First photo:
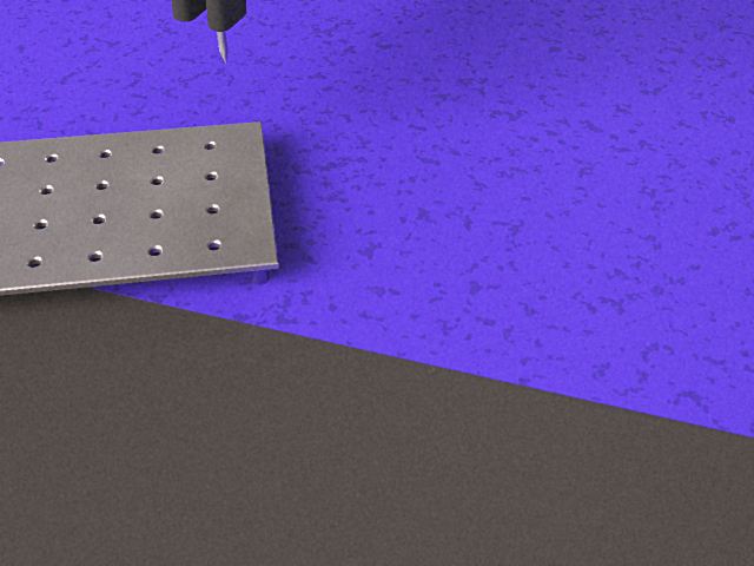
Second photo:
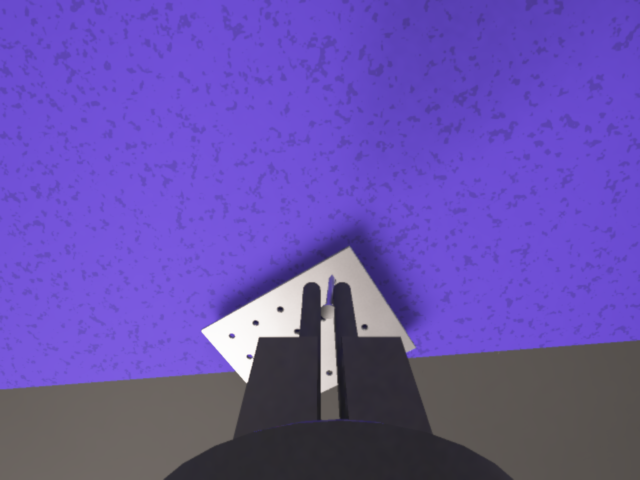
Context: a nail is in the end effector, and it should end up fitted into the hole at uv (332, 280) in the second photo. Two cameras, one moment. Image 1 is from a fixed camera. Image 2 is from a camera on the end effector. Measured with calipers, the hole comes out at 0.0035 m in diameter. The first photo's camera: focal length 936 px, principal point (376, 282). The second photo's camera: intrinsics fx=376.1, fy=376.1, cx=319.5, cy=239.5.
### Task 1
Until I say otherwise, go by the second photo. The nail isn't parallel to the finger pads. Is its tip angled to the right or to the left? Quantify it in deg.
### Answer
4° right
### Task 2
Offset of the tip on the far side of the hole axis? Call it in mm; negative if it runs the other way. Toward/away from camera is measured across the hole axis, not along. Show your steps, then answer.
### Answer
The second photo: tip at (332, 274), hole at (332, 280)
The first photo: tip at (225, 62), hole at (209, 145)
Let g be the gap along the axis, d the offset away from the second photo's camera, and s the offset to the right in the second photo
s ≈ -0.2 mm
In the second photo it looks -2.8 mm out along the axis: 0.46 g + 0.89 d = -2.8
In the first photo it looks 25.7 mm out along the axis: 0.83 g - 0.46 d - 0.33 s = 25.7
Solving: g = 22.7 mm, d = -14.9 mm
Answer: -14.9
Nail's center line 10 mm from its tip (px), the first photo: (221, 34)
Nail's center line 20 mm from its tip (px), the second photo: (329, 296)
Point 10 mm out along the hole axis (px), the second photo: (332, 290)
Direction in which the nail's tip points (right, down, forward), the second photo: [0.08, -0.37, 0.93]
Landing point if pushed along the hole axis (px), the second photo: (332, 254)
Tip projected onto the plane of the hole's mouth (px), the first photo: (232, 122)
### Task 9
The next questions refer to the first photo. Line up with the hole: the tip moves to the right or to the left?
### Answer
Left
